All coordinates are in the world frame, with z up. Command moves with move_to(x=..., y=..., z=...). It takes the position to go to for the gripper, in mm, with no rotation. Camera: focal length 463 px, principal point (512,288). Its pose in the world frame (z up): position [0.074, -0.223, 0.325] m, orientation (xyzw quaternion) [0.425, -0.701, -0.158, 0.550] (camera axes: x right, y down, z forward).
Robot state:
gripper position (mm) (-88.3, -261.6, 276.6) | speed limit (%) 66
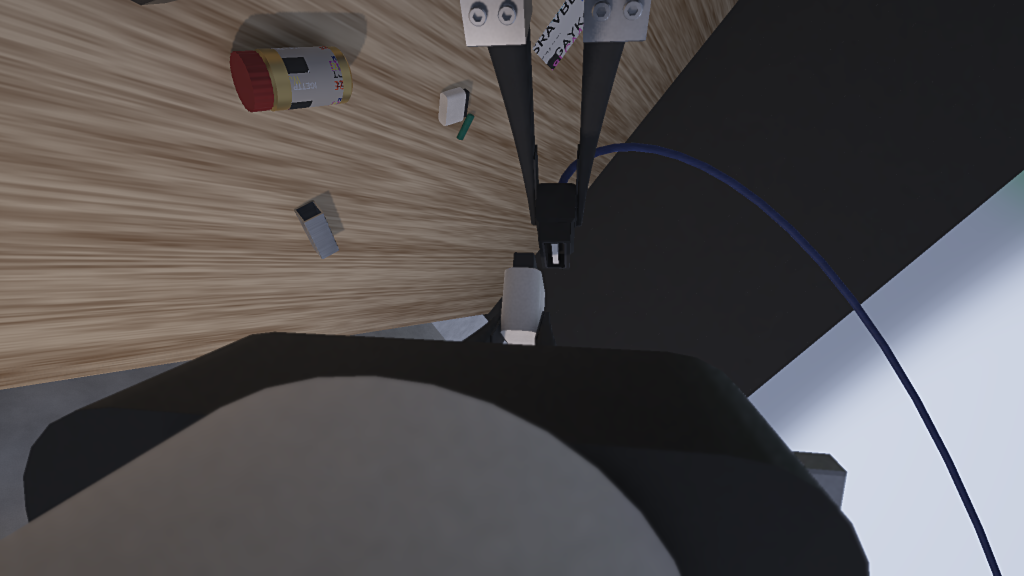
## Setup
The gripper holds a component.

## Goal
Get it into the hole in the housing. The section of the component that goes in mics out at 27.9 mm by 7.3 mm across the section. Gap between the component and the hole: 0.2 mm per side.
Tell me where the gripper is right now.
(-88.3, -261.6, 276.6)
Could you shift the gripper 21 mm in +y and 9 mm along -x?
move_to(x=-97.3, y=-240.6, z=276.6)
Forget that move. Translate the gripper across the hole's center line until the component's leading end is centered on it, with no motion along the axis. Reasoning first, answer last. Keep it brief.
Now at (-88.3, -261.6, 276.6)
Move by (-12.4, -8.9, 6.0)
x: -88.3 - 12.4 = -100.7
y: -261.6 - 8.9 = -270.5
z: 276.6 + 6.0 = 282.6
Answer: move_to(x=-100.7, y=-270.5, z=282.6)
